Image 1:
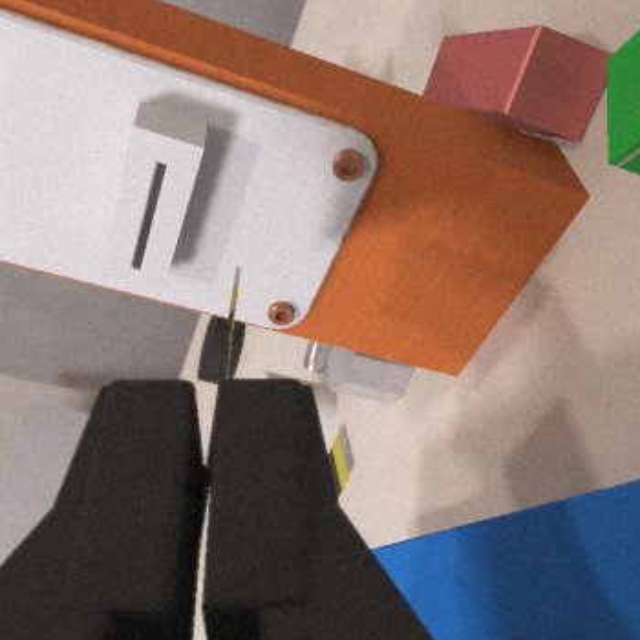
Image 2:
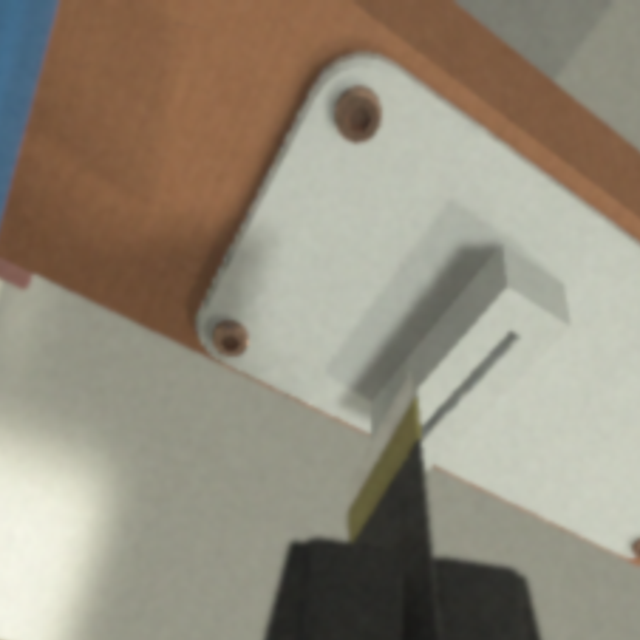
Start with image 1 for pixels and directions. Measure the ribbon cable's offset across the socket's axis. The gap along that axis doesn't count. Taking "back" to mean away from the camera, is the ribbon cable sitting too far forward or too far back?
too far back

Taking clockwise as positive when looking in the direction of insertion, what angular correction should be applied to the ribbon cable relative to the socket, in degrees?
11.2°

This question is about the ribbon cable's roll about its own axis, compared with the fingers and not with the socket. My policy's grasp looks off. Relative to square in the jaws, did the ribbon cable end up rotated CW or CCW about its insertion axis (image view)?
CW

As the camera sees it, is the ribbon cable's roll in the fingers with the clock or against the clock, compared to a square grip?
with the clock

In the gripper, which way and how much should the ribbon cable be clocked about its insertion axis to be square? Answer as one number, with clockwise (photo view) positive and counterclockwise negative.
-7.6°

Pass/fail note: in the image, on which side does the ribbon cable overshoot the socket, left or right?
Right

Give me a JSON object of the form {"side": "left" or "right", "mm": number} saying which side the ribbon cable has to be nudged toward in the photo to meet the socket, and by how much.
{"side": "left", "mm": 15.3}

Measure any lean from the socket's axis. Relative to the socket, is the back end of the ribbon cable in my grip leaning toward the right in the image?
No

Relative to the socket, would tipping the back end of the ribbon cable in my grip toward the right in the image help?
Yes
